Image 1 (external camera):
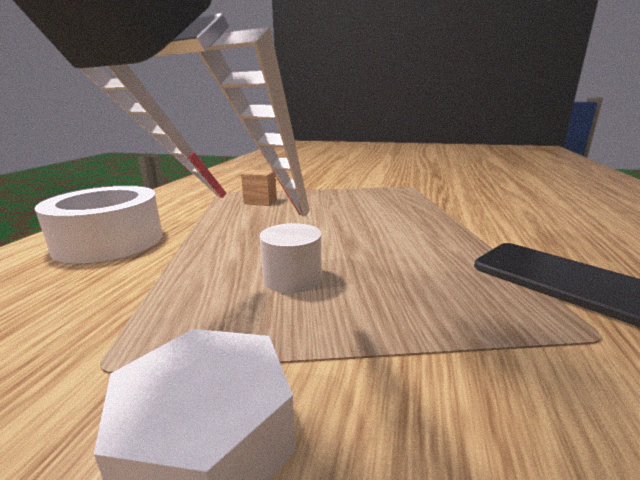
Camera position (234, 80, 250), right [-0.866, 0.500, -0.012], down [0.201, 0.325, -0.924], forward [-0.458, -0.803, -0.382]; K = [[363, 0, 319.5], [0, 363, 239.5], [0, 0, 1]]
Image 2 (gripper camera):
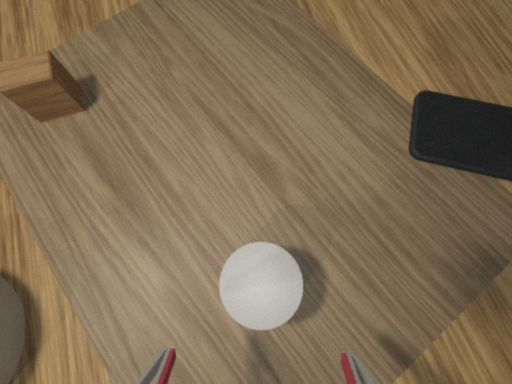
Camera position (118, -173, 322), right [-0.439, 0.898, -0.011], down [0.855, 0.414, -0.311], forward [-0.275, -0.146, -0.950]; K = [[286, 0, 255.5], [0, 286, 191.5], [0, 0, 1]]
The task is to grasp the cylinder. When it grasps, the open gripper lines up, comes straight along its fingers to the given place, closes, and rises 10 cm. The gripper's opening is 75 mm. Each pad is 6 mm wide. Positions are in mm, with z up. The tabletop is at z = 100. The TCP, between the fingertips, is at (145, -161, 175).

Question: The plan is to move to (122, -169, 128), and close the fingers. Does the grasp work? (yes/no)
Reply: yes

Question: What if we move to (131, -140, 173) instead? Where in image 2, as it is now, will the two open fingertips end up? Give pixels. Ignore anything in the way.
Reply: (230, 343) and (392, 347)

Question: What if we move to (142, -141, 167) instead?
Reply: (220, 363) and (378, 367)
